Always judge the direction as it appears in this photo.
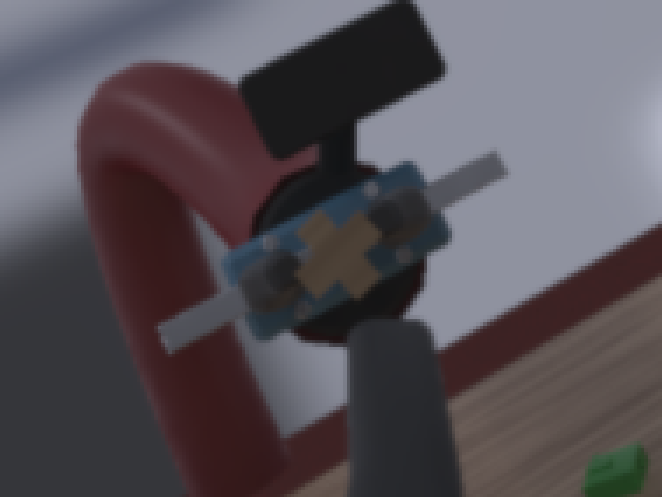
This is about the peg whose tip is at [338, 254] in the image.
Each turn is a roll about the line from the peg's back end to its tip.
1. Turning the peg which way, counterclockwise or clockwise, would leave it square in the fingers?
Clockwise
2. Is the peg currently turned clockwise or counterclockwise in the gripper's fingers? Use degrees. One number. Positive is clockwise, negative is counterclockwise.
-16
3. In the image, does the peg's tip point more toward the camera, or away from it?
Toward
